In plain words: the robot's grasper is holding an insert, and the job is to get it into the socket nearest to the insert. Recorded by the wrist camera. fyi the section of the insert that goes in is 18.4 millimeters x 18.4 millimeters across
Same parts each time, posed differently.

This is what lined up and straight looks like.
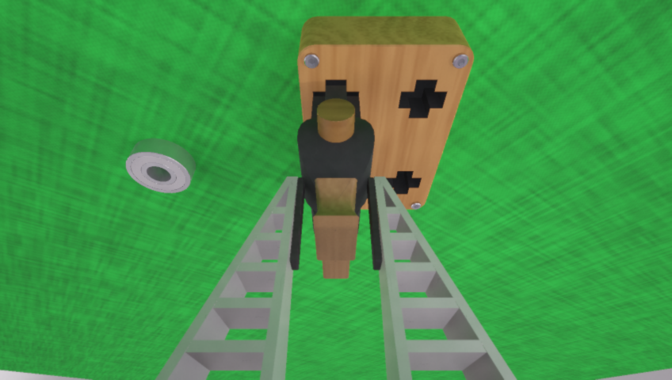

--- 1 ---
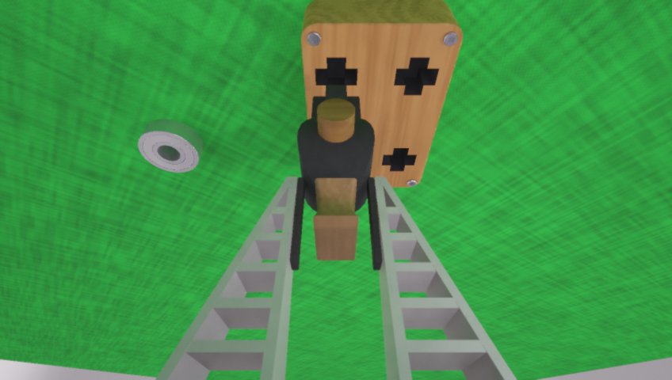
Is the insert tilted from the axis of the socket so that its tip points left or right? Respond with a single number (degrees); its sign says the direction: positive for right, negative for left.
0
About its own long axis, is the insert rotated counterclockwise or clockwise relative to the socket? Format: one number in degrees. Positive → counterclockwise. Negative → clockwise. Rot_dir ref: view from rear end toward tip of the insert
0
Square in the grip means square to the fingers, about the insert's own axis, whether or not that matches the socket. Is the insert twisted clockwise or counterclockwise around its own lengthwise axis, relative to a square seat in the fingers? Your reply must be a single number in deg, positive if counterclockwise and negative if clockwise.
0
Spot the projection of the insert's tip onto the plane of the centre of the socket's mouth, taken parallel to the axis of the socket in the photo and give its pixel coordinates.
[336, 76]
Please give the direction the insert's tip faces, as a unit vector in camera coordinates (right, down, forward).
[0.00, -0.77, 0.64]

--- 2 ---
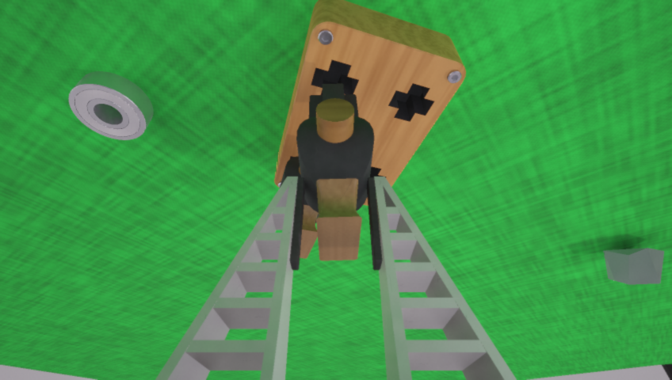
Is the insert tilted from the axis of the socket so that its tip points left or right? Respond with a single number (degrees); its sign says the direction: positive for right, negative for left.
-2
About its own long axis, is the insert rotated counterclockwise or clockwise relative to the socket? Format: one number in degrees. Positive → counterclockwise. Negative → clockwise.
17
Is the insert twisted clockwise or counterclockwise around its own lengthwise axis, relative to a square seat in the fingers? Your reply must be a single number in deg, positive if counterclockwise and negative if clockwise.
0
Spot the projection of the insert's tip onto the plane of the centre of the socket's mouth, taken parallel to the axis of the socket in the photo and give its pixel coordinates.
[333, 87]
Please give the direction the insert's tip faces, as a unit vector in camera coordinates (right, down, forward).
[-0.03, -0.78, 0.63]

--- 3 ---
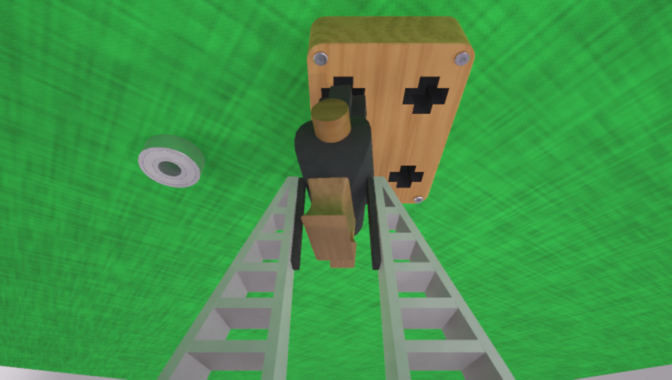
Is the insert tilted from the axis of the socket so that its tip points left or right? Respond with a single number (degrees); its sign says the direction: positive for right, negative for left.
4
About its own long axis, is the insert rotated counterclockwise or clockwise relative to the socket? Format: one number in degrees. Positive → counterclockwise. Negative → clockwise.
8
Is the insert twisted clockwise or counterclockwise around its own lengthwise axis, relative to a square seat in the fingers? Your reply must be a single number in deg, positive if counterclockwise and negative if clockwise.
8
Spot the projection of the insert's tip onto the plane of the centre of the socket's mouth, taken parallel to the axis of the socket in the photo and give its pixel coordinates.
[343, 90]
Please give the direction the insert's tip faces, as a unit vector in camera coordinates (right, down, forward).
[0.08, -0.77, 0.64]

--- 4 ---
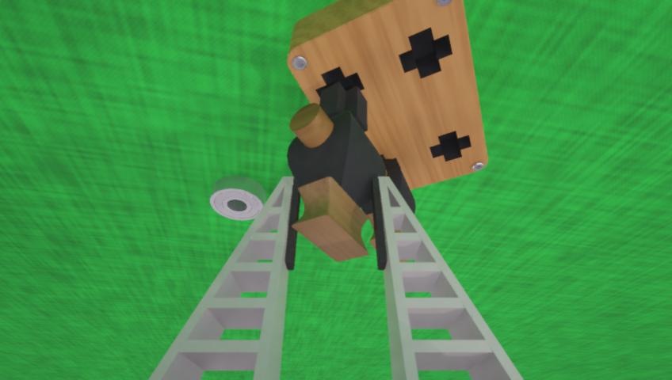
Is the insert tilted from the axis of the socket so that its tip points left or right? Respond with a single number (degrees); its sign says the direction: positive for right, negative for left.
3
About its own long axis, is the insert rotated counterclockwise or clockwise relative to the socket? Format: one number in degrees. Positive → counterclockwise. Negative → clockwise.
7
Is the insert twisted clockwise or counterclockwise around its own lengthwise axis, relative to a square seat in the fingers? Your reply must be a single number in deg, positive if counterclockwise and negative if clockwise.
32
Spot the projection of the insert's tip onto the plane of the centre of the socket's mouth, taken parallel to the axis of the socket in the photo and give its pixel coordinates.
[342, 92]
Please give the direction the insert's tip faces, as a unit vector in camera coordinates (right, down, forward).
[0.06, -0.78, 0.62]

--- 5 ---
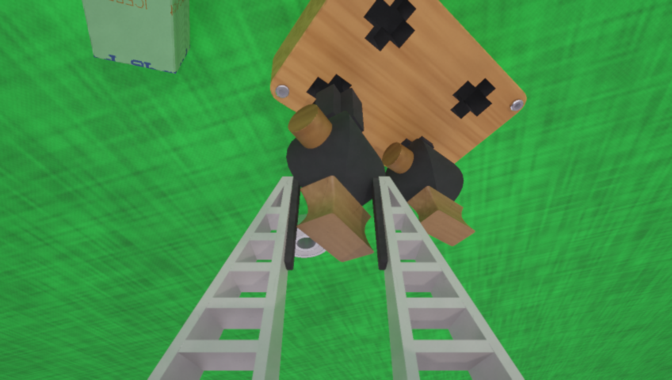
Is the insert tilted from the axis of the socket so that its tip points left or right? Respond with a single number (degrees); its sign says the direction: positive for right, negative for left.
6
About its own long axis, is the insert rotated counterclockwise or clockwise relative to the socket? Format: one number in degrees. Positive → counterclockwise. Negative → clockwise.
-20
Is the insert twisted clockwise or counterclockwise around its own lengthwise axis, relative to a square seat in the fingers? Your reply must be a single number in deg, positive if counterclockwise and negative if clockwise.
32
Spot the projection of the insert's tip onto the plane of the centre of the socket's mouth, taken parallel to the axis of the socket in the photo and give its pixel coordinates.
[335, 97]
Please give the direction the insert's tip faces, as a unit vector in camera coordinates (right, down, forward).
[0.00, -0.77, 0.64]

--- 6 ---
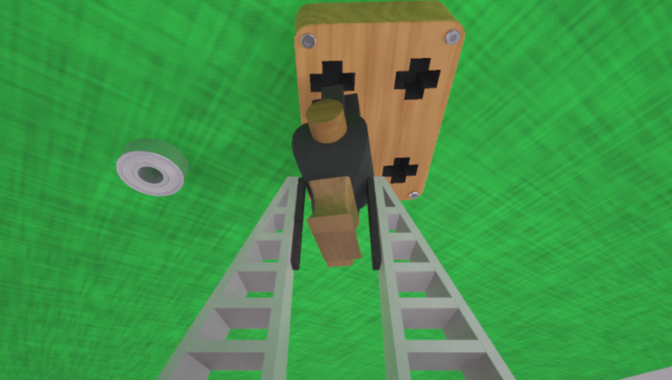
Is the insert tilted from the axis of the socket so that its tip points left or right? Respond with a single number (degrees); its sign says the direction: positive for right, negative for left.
4
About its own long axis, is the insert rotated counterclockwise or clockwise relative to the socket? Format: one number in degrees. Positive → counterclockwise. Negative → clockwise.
11
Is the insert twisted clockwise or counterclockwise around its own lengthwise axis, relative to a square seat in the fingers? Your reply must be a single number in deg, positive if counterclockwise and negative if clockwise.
11
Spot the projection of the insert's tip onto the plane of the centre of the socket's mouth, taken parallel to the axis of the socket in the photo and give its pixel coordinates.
[334, 92]
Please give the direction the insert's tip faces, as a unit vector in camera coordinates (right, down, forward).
[0.00, -0.77, 0.64]

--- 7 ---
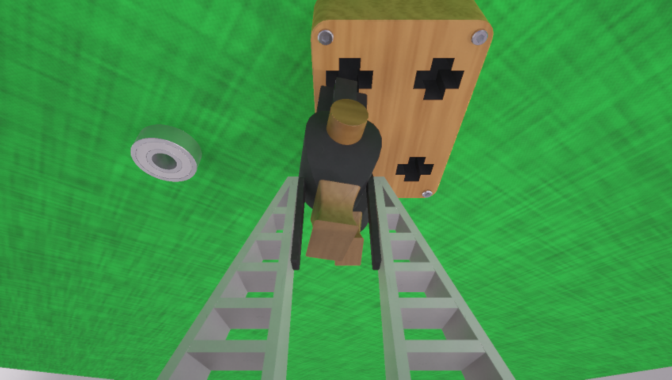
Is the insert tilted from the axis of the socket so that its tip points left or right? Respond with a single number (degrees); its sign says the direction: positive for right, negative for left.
4
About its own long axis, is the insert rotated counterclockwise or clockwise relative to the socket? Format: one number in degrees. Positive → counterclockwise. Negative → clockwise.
-10
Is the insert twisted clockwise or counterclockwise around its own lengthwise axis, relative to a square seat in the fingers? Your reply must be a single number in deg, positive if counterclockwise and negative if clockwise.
-10
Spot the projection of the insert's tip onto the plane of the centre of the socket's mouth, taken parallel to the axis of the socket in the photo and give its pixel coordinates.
[342, 88]
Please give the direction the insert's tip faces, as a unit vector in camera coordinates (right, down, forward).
[0.07, -0.82, 0.58]
